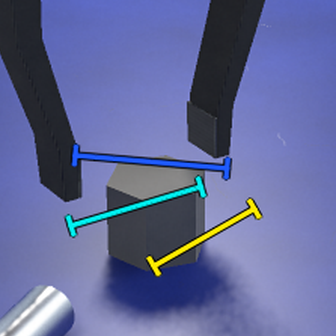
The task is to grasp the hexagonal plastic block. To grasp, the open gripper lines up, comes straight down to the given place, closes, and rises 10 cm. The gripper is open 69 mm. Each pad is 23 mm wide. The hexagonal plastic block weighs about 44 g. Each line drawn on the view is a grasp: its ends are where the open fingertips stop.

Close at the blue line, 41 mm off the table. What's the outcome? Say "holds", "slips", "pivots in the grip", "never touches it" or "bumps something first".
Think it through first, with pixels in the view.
Open fingertips: (75, 155) and (227, 168)
Way in: clear.
Between the pads: nothing. They close 6 mm short of it.
Answer: never touches it
